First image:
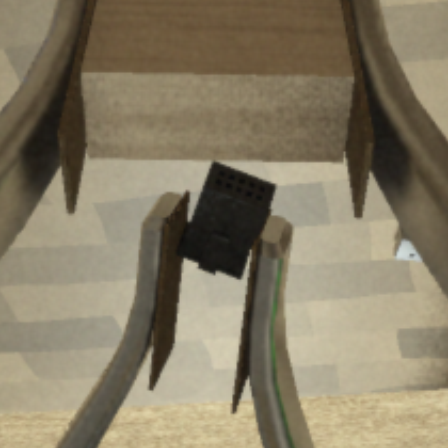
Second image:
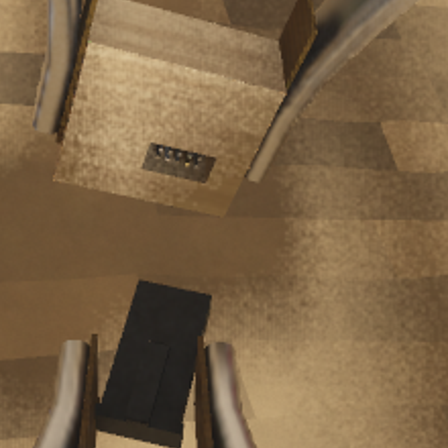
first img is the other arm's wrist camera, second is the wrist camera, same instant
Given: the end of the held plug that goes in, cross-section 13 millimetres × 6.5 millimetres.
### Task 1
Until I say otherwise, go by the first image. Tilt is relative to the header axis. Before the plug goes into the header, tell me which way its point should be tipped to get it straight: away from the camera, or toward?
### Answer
Away
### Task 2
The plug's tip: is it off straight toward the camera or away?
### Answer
Toward, by 11°.
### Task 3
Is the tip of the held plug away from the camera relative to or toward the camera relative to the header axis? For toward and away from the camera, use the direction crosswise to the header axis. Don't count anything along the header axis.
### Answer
Away
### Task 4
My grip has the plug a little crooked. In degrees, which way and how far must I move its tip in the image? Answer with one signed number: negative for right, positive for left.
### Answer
11°
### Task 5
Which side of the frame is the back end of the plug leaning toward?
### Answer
Left
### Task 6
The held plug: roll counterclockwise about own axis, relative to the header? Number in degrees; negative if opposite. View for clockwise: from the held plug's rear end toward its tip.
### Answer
15
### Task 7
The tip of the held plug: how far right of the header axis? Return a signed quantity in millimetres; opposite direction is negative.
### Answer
-0.1
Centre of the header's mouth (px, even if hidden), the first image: (246, 66)
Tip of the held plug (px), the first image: (240, 185)
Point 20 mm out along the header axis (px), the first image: (242, 155)
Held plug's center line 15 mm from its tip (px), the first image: (223, 225)
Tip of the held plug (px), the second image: (175, 296)
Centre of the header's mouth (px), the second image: (178, 163)
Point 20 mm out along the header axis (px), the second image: (179, 237)
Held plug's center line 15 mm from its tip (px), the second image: (154, 370)
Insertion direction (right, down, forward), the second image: [0.00, -0.80, 0.60]
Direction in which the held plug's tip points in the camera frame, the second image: [0.24, -0.85, 0.47]
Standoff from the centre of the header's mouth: 31.1 mm
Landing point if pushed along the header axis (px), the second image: (173, 175)
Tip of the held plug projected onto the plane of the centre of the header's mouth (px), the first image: (245, 54)
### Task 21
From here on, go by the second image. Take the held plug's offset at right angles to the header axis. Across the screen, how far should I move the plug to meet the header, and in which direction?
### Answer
1.0 mm to the right
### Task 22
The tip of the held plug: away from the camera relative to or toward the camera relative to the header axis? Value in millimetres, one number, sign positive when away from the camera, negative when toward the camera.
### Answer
3.1
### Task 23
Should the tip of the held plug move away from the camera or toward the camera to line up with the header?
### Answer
Toward
